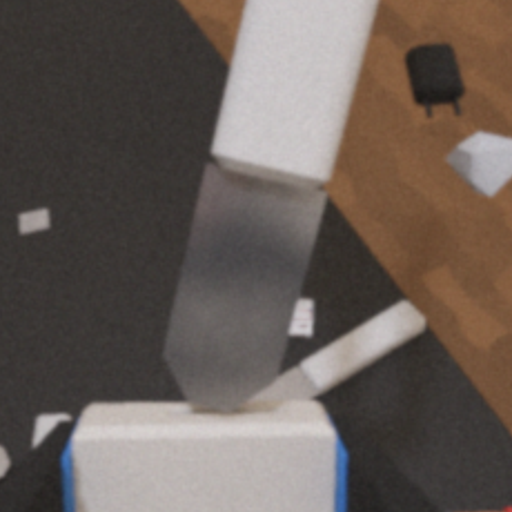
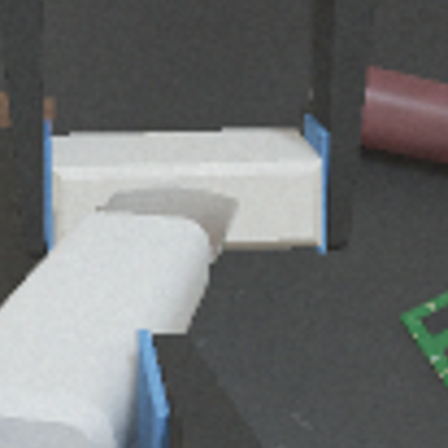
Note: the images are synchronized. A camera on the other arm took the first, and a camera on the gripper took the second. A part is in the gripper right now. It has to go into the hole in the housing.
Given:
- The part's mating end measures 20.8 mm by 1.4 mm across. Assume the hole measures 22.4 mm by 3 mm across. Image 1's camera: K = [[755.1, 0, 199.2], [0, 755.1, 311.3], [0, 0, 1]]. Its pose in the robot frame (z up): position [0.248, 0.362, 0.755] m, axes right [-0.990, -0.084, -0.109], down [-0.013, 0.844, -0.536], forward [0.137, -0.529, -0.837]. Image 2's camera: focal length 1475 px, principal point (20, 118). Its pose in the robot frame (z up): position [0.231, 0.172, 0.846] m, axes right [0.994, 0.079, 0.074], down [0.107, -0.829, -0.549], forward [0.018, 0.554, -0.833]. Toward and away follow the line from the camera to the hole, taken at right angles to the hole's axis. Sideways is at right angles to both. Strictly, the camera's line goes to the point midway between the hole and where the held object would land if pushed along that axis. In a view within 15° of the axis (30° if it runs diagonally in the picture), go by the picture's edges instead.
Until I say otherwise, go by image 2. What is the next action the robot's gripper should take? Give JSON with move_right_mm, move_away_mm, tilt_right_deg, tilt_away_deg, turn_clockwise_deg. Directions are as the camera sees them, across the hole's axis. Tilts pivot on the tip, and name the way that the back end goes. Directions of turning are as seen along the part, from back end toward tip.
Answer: {"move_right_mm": -5.0, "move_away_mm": 3.6, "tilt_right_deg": 13, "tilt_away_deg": 7, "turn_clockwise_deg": -2}
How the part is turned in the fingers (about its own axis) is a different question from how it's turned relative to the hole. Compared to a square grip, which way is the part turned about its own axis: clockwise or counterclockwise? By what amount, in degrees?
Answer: 1 degree clockwise
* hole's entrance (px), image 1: (227, 410)
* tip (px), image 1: (209, 407)
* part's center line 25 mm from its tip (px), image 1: (242, 276)
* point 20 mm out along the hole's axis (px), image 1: (226, 306)
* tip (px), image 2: (183, 190)
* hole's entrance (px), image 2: (162, 216)
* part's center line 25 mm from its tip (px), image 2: (160, 224)
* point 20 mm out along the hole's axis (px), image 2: (173, 248)
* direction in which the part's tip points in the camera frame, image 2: [0.25, -0.17, 0.95]
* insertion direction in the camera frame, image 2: [0.00, -0.20, 0.98]
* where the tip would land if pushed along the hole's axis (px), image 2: (182, 186)
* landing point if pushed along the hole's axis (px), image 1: (209, 420)
